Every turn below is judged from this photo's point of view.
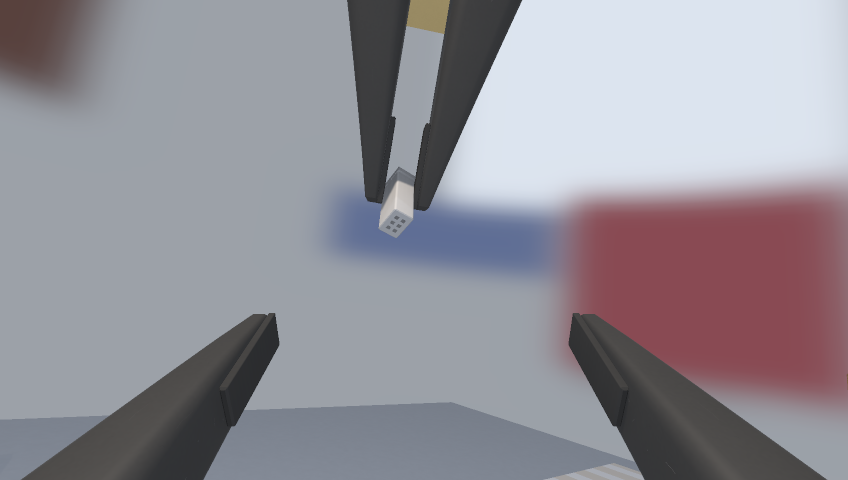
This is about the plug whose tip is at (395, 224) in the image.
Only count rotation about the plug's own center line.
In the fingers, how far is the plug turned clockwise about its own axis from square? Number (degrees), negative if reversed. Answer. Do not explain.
25.1
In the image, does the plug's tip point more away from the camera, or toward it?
toward
